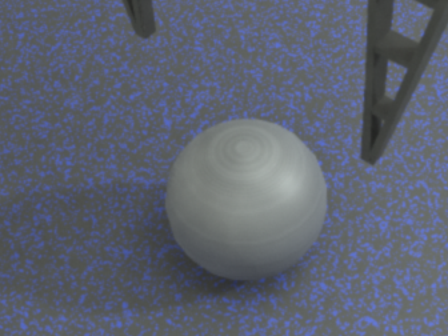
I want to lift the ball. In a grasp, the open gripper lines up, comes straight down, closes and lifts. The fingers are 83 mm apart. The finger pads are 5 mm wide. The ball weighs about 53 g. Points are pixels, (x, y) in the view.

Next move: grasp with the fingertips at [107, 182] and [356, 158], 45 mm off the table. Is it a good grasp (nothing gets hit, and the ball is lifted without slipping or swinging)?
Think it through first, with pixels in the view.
Way in: clear.
The fingers overlap it by 10 mm from their tips.
They meet a corner or a slope.
That's too steep for friction to hold.
Answer: No.
